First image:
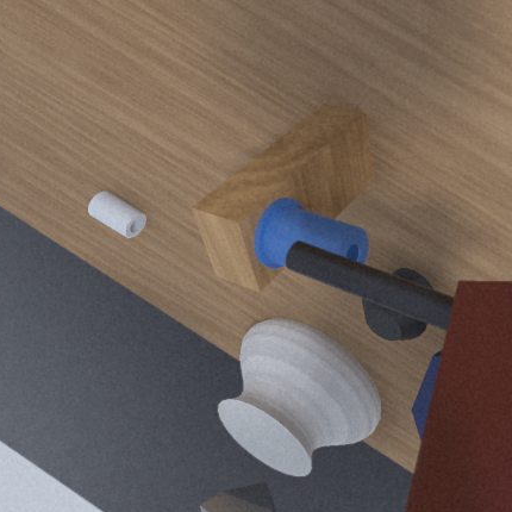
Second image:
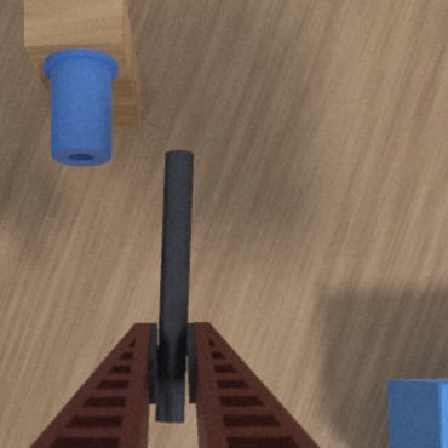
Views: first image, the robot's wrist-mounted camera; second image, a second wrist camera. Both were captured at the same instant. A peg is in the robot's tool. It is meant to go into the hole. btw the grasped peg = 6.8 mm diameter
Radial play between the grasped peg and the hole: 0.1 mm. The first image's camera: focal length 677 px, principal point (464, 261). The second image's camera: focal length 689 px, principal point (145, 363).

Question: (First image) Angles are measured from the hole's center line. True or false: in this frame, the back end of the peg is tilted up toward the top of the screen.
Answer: False

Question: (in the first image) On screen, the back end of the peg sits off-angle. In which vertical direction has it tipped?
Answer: Down

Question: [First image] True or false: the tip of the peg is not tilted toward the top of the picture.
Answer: False

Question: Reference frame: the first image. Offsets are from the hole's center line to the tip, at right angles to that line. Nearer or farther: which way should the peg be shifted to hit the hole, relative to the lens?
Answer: Farther

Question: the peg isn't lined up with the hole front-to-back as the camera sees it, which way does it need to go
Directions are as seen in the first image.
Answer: back, away from the camera

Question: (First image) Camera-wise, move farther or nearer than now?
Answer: Farther

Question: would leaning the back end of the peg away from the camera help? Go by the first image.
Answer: no

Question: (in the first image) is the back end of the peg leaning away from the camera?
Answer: yes

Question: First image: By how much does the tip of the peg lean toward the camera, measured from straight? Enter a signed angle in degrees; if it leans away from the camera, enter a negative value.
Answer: 2°
